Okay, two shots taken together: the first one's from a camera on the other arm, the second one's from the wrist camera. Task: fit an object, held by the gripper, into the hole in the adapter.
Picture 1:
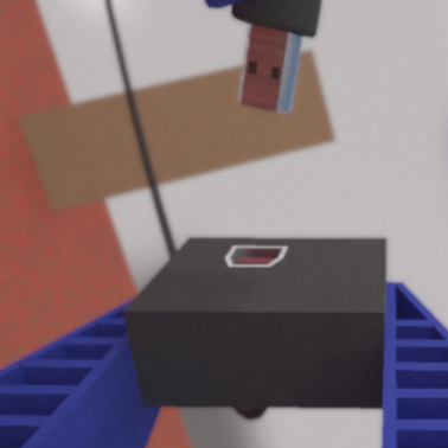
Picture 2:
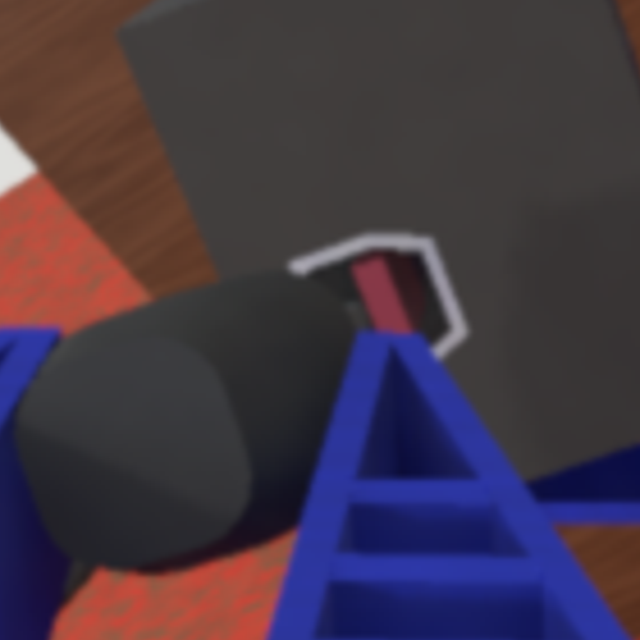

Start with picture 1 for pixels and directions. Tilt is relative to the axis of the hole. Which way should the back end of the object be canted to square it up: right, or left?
It should be canted left.

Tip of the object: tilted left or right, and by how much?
Left by 13°

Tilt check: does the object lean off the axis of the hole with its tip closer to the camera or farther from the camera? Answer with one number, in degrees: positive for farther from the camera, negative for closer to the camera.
-3

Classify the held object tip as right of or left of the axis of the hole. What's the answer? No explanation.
right

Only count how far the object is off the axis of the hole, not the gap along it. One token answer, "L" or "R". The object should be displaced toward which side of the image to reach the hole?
L
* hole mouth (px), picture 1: (255, 256)
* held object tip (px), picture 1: (263, 107)
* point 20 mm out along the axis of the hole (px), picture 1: (243, 144)
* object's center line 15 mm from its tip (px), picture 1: (277, 7)
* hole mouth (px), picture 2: (383, 308)
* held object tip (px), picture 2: (320, 370)
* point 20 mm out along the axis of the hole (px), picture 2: (356, 397)
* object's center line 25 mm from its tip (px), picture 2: (166, 439)
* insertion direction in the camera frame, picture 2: [-0.01, -0.31, 0.95]
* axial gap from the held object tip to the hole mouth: 26 mm
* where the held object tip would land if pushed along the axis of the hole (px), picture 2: (361, 259)
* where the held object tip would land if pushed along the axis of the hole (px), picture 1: (275, 256)
